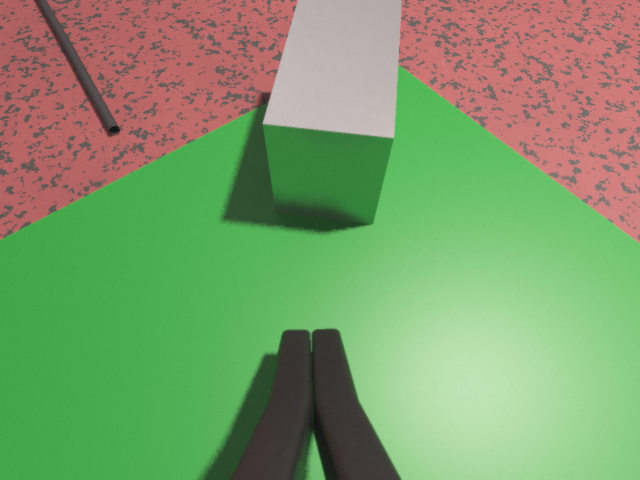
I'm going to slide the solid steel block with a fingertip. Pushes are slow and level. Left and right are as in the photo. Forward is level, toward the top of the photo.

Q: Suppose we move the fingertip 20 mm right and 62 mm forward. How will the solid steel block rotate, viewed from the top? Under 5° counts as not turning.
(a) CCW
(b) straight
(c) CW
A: a

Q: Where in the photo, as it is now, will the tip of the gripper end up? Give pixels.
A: [366, 179]

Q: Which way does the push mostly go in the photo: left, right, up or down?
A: up
